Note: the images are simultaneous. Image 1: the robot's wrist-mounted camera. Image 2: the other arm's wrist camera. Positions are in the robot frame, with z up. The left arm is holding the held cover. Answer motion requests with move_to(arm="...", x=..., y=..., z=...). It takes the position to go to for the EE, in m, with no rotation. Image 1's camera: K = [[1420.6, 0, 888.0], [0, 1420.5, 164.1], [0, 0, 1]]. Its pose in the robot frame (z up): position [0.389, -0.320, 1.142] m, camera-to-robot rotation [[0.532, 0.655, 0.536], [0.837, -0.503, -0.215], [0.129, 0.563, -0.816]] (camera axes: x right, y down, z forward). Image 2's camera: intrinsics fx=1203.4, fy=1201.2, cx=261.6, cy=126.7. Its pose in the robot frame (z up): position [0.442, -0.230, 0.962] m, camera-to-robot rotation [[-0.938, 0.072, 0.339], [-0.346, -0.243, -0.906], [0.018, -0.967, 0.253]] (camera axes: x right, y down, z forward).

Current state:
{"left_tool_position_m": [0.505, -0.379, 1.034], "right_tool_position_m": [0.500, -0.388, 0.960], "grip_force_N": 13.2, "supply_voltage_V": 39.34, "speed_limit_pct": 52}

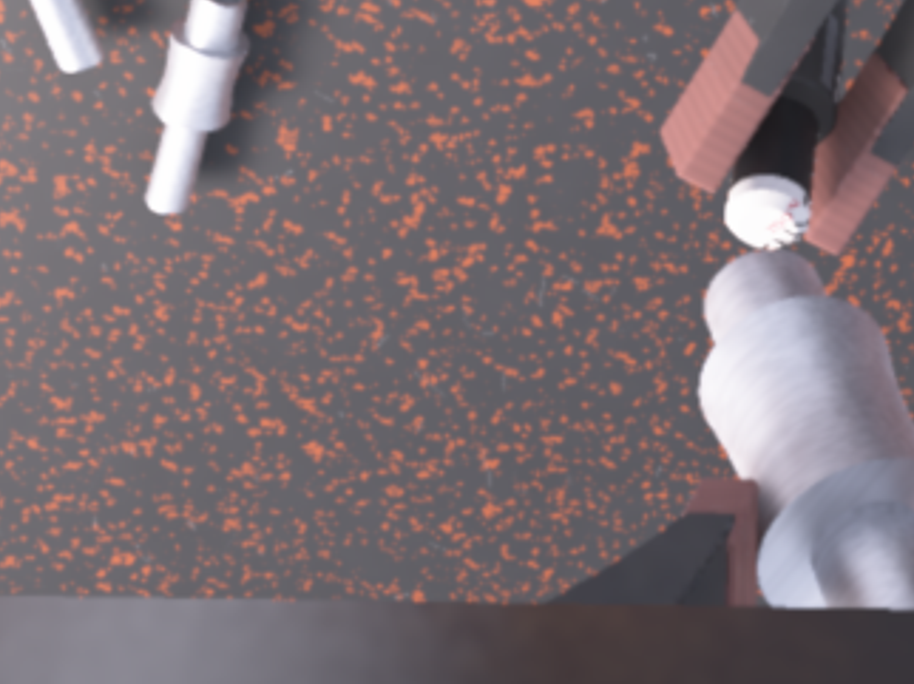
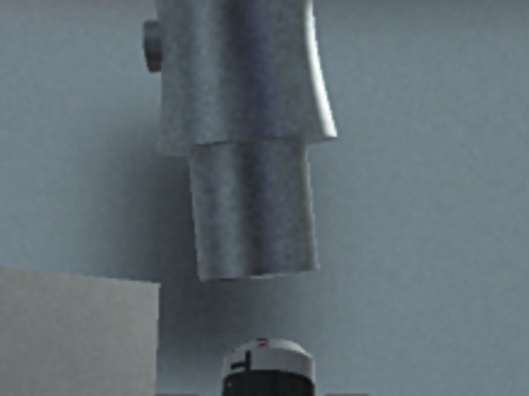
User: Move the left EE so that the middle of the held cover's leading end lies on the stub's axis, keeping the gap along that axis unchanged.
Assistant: move_to(arm="left", x=0.503, y=-0.378, z=1.034)
